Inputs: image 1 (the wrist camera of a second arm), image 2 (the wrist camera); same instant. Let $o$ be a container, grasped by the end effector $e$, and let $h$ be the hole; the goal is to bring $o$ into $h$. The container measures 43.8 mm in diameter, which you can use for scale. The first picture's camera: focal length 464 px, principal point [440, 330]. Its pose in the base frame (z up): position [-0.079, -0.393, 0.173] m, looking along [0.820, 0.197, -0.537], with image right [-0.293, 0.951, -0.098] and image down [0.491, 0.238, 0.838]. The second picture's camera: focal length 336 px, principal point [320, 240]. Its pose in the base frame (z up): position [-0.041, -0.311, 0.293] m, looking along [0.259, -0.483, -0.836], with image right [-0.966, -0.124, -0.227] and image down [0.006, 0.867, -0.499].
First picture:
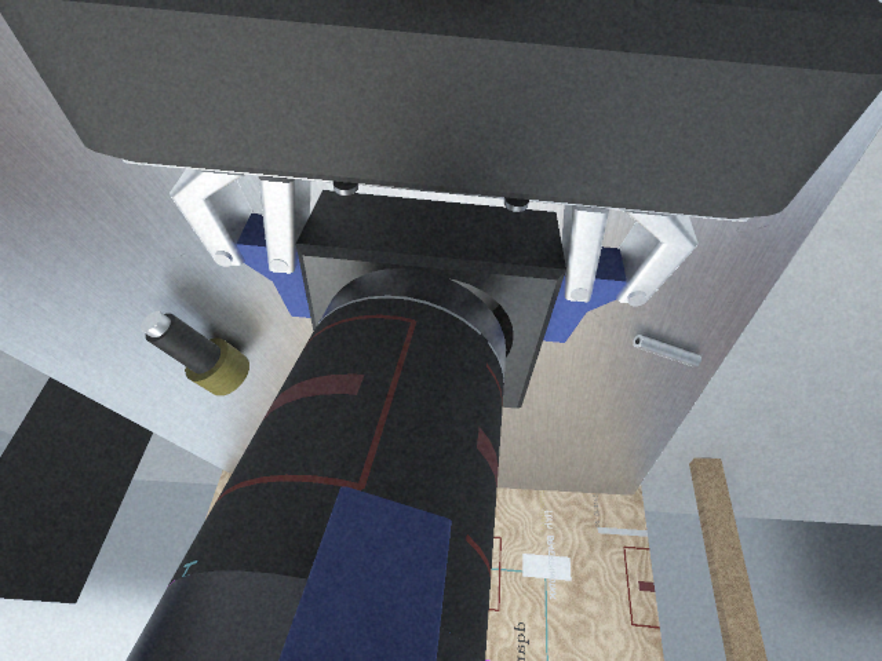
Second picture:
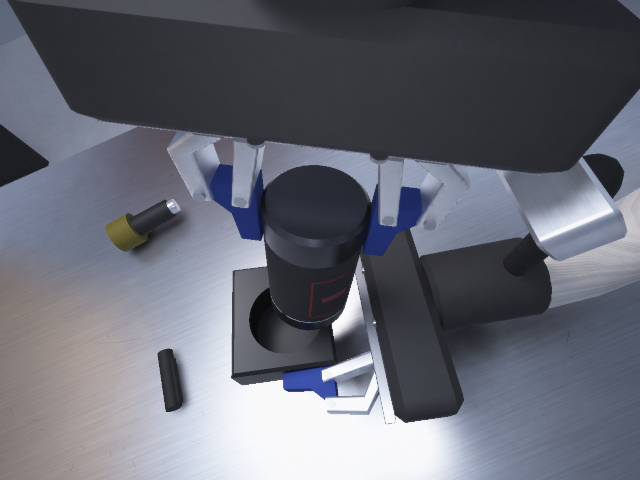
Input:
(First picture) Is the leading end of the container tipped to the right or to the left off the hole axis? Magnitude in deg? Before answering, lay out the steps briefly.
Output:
Leading end at [414, 341]
30 mm back along its center line: [384, 443]
If it were straight, that would be at [397, 453]
The difference has a component of 13.7 px to the left
At about 5.15 px/mm, that's 13.7 / 5.15 = 2.7 mm
Its tail end leans asin(2.7 / 30) = 5° that way, so its leading end points to the right
So: right, 5°
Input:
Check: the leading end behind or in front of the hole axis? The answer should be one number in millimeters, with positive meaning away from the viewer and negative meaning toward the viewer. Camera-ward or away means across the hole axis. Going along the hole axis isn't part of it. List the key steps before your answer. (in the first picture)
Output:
The first picture: leading end at [414, 341], hole at [435, 337]
The second picture: leading end at [309, 295], hole at [285, 315]
Let g be the gap along the axis, d the offset away from the first picture's camera, and s the offset to the right in the first picture
s ≈ -5.2 mm
In the first picture it looks 1.7 mm out along the axis: 0.73 g + 0.68 d + 0.02 s = 1.7
In the second picture it looks 16.4 mm across the axis (right is positive): -0.95 d - 0.3 s = 16.4
Solving: g = 17.0 mm, d = -15.6 mm
So: -15.6
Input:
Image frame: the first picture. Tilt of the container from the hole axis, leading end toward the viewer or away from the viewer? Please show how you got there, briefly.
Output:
If it were straight, the container would be seen about 48° from end-on
It's seen about 43° from end-on
Its tail end leans 48 - 43 = 5° toward the viewer, so its leading end points away from the viewer
So: away
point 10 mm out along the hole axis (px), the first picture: [432, 363]
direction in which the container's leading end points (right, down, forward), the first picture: [0.15, -0.63, 0.76]
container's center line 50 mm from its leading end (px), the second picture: [313, 244]
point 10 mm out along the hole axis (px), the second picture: [283, 310]
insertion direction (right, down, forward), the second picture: [0.03, 0.52, 0.85]
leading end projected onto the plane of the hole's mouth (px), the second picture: [310, 305]
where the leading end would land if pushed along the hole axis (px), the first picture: [422, 295]
